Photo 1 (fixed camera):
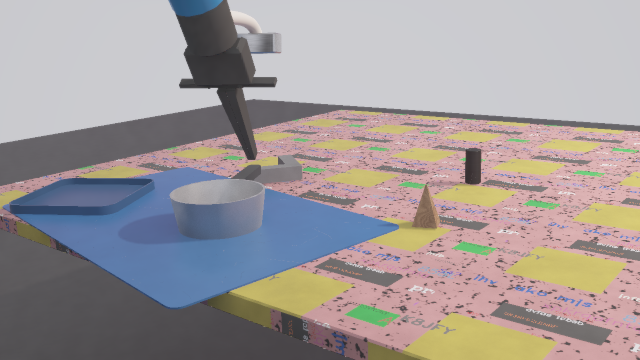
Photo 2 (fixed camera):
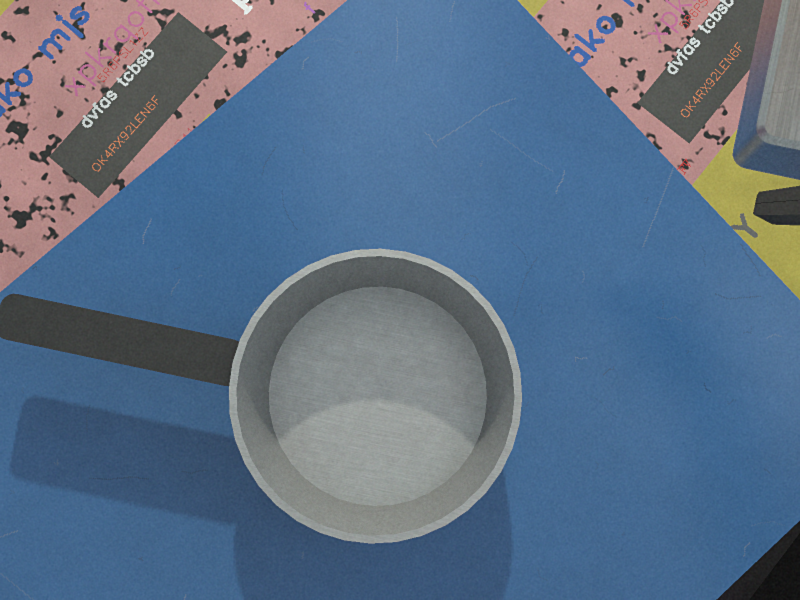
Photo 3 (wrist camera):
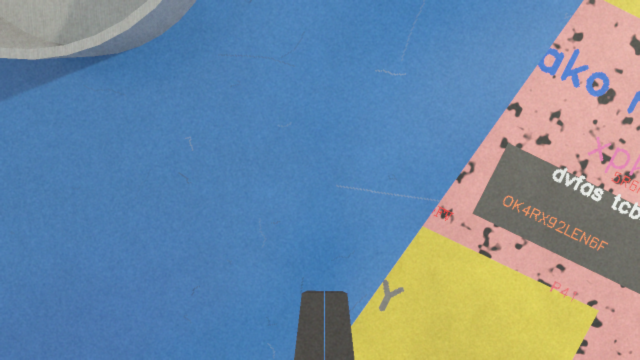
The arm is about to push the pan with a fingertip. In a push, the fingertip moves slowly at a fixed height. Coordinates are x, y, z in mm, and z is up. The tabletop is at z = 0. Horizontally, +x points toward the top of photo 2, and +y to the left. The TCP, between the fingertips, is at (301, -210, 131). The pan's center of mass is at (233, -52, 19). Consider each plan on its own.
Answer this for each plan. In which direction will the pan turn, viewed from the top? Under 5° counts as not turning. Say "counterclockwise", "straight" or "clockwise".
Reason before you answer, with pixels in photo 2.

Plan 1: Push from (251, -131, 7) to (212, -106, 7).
Center of mass: (361, 390)
Path: (516, 355) to (469, 432)
Looking along the push, its line passes 57 mm left of the center of mass.
Pushing on the left turns it clockwise.
Answer: clockwise

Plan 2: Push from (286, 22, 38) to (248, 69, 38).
Center of mass: (361, 390)
Path: (207, 280) to (106, 358)
Looking along the push, its line passes 87 mm right of the center of mass.
Pushing on the right turns it counterclockwise.
Answer: counterclockwise

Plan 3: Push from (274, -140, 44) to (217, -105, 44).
Center of mass: (361, 390)
Path: (545, 302) to (471, 425)
Looking along the push, its line passes 53 mm left of the center of mass.
Pushing on the left turns it clockwise.
Answer: clockwise

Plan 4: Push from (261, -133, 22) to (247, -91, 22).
Center of mass: (361, 390)
Path: (525, 334) to (441, 362)
Looking along the push, its line passes 1 mm right of the center of mass.
That leaves almost no lever to turn it.
Answer: straight

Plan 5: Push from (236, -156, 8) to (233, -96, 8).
Center of mass: (361, 390)
Path: (567, 385) to (448, 391)
Looking along the push, its line passes 2 mm left of the center of mass.
That leaves almost no lever to turn it.
Answer: straight
